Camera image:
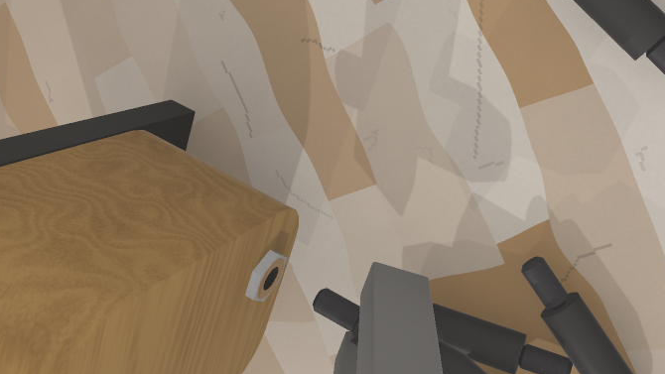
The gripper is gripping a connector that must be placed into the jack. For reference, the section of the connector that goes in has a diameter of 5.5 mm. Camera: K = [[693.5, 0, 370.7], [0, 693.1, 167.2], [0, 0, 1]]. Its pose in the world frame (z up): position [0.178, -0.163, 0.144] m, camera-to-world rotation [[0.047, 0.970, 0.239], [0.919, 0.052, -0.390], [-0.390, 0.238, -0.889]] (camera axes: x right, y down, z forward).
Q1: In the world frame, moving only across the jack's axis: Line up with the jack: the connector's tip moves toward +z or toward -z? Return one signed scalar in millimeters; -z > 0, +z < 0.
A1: 0

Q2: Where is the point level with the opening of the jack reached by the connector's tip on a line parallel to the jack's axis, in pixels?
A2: [272, 272]

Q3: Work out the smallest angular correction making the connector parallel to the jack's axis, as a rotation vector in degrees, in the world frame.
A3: [0, 0, 0]

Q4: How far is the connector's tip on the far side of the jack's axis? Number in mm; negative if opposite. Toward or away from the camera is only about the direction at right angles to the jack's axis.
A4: -1

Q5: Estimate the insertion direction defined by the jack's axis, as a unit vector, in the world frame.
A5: [-0.39, -0.92, 0.00]

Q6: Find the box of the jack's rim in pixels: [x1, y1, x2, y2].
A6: [263, 266, 278, 290]

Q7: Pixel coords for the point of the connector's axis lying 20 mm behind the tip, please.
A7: [399, 344]

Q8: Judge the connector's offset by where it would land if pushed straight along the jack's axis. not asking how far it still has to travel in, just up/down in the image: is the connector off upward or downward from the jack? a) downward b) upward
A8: b

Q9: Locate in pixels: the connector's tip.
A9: [317, 297]

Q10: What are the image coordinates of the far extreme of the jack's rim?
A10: [274, 280]

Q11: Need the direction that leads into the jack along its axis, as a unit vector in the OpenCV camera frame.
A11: [-0.86, -0.43, 0.27]

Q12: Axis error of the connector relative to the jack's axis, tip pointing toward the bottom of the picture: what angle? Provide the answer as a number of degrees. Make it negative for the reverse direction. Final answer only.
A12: 0.0

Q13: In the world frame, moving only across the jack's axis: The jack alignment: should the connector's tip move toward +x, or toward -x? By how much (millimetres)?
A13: 2 mm +x

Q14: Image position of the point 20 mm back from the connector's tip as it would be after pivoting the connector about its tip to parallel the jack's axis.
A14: [399, 344]

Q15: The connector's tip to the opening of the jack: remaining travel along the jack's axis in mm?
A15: 12 mm

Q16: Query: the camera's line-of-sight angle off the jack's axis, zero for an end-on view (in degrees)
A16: 71.6

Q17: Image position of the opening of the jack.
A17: [271, 278]
